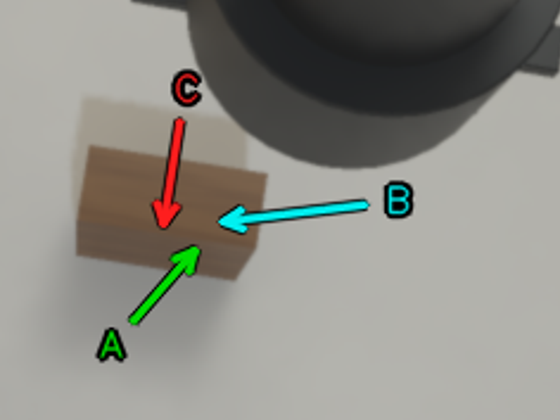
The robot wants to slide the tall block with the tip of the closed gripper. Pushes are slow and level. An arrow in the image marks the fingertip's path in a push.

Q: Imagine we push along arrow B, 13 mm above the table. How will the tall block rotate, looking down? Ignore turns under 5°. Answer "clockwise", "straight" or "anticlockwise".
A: straight
